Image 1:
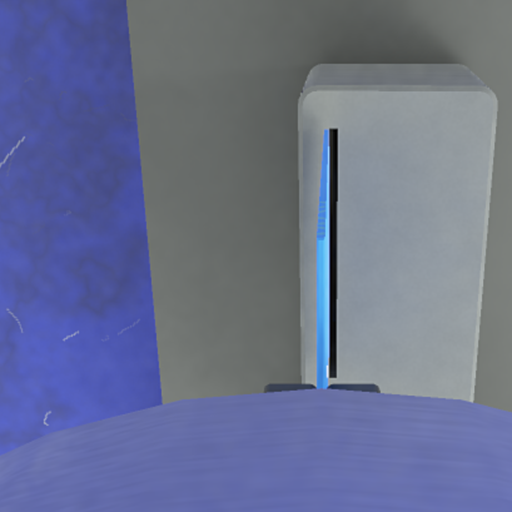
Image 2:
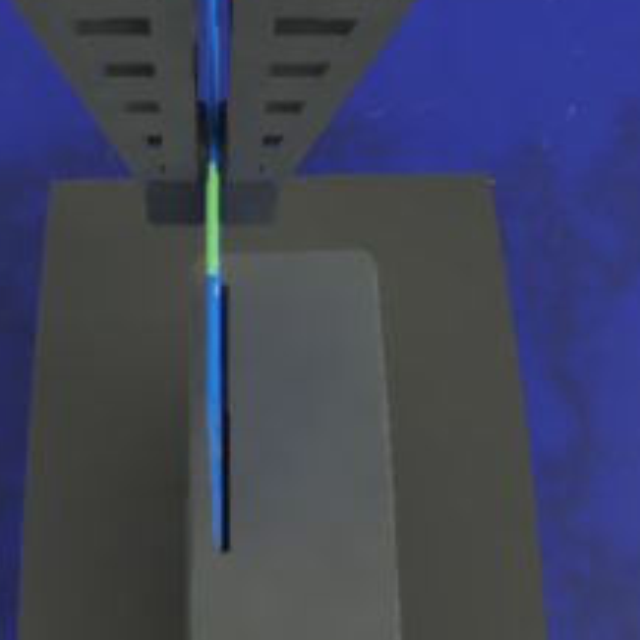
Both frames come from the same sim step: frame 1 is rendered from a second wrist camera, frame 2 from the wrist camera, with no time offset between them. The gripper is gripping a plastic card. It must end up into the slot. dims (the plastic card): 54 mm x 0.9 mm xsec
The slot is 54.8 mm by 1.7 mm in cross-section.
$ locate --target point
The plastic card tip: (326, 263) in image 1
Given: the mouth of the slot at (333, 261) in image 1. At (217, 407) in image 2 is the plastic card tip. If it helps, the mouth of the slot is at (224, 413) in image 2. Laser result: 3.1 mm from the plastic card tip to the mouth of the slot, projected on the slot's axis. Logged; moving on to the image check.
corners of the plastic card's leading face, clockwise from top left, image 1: (324, 136), (328, 136), (328, 376), (324, 376)
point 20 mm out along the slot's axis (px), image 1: (331, 293)
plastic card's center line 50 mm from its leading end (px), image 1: (324, 351)
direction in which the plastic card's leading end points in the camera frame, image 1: [0.01, -0.39, 0.92]
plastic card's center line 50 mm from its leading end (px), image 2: (214, 296)
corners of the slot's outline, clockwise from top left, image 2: (219, 288), (228, 287), (230, 550), (221, 550)
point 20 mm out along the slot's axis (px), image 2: (222, 383)
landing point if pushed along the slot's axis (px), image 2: (217, 411)
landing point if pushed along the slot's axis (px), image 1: (326, 258)

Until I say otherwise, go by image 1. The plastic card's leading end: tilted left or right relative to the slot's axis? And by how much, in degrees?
left, 1 degree

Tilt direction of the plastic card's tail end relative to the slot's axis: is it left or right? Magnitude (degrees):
right, 1 degree

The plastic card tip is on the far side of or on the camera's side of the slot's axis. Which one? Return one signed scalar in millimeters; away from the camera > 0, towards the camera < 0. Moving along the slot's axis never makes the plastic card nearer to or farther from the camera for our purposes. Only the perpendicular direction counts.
-0.4

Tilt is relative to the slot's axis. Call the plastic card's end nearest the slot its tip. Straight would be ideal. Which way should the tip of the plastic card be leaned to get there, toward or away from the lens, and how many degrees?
Toward the lens, 2°

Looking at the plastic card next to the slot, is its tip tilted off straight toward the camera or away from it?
Its tip is tilted off away from the camera.

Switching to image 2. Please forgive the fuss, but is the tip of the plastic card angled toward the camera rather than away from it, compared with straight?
Yes
